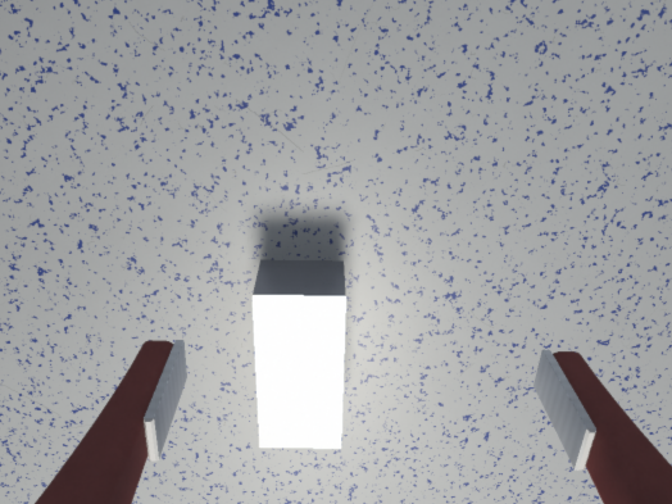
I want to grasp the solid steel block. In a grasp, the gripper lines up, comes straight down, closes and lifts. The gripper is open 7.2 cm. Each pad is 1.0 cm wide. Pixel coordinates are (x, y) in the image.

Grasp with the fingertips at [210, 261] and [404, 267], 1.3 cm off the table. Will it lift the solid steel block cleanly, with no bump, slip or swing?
No
